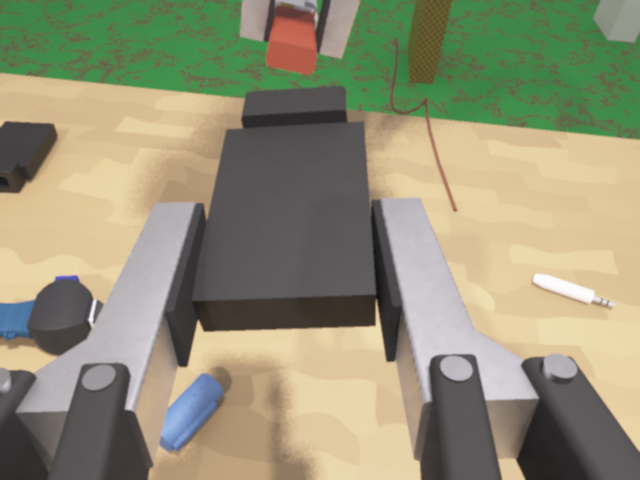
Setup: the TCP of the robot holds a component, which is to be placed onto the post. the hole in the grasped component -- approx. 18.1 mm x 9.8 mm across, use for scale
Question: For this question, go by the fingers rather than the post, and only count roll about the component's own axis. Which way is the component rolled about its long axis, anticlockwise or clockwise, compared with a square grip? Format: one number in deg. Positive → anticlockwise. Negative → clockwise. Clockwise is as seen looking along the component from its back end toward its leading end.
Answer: 4.5
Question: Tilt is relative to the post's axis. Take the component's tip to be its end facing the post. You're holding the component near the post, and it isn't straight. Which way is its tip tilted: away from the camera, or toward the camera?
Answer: toward
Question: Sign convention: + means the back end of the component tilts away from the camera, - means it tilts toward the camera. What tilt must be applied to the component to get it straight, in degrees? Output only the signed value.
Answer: -12.3
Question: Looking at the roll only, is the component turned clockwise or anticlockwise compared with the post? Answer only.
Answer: anticlockwise
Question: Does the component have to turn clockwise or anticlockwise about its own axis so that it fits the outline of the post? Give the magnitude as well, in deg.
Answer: 17.3 degrees clockwise
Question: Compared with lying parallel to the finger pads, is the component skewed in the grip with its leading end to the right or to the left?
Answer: right
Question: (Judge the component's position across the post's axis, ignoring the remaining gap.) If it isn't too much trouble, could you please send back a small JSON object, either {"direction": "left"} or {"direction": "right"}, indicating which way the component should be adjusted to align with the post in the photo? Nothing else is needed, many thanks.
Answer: {"direction": "left"}
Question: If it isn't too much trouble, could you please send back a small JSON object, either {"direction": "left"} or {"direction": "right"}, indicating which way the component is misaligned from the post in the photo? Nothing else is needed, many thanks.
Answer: {"direction": "right"}
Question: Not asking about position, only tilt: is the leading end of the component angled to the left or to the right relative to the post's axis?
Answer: right
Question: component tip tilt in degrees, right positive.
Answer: 1.5
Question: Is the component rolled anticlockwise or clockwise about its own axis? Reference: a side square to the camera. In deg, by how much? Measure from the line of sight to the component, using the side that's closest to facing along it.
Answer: 9.6 degrees anticlockwise
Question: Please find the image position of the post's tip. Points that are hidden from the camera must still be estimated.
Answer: (291, 58)
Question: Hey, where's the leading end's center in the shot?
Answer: (298, 117)
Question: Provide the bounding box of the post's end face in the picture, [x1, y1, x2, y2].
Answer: [264, 39, 318, 75]
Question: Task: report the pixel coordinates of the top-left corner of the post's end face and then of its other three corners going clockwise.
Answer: (269, 39), (318, 50), (312, 75), (264, 65)
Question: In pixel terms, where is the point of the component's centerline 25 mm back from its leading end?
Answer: (294, 176)
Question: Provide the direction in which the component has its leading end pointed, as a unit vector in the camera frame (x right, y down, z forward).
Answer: [0.01, -0.75, 0.66]
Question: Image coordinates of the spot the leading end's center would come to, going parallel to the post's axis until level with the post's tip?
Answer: (299, 60)
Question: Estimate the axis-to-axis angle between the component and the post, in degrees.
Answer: 12.4
